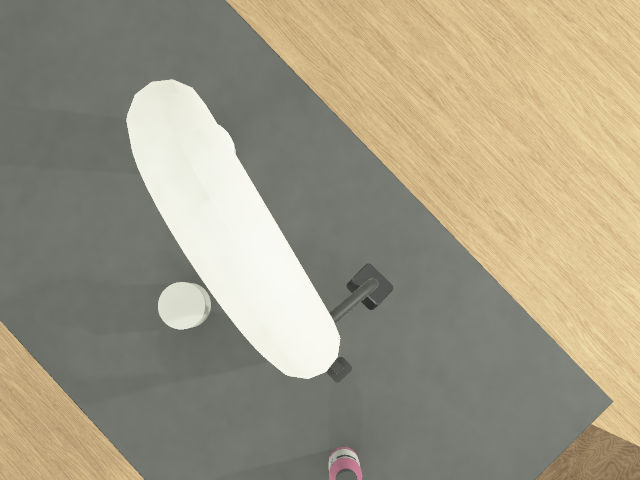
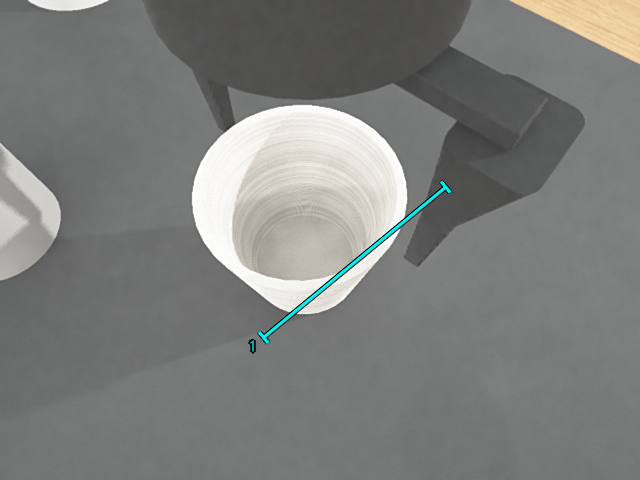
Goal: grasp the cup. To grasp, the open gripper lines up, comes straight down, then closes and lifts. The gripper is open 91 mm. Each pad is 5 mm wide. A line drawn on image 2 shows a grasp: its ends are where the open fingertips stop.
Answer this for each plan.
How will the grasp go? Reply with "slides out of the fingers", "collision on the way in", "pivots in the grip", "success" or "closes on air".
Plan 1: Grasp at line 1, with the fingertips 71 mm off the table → slides out of the fingers
